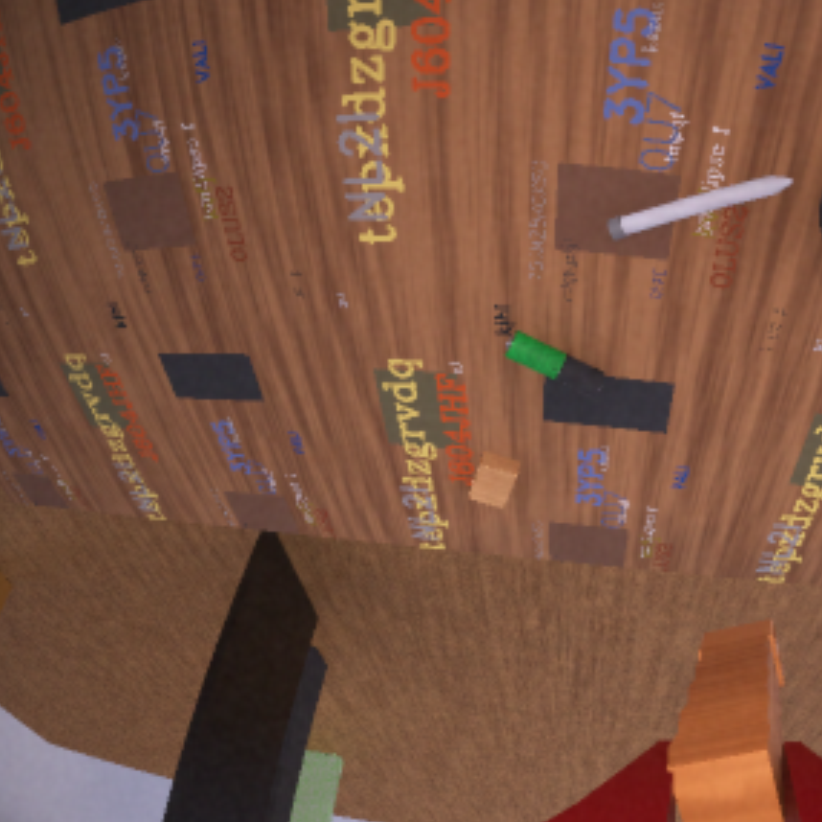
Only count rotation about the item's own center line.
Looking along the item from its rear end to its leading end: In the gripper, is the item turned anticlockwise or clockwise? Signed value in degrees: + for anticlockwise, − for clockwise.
15
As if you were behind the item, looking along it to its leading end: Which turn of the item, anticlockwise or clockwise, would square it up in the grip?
Clockwise
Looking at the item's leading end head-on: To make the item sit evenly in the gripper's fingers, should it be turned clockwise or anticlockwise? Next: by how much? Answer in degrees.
Anticlockwise, 15°
